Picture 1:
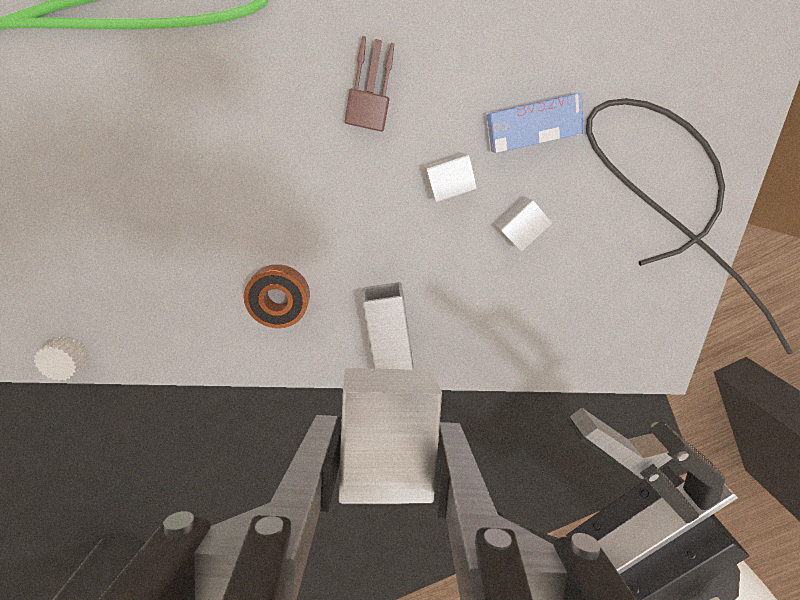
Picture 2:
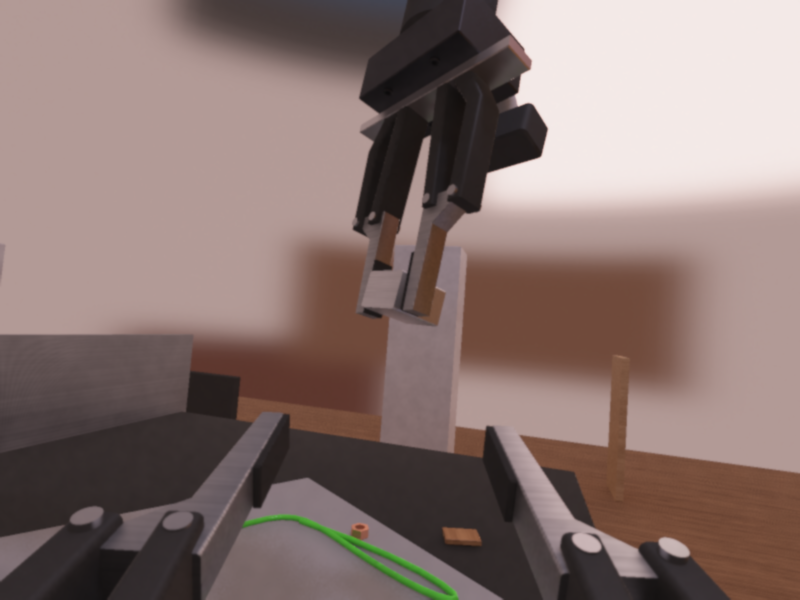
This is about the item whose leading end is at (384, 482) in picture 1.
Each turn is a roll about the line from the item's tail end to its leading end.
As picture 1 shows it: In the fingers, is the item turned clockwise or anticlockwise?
Anticlockwise
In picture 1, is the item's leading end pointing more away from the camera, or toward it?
Away
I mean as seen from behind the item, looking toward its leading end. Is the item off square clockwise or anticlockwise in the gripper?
Anticlockwise
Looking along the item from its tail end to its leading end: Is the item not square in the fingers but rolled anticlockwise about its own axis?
Yes
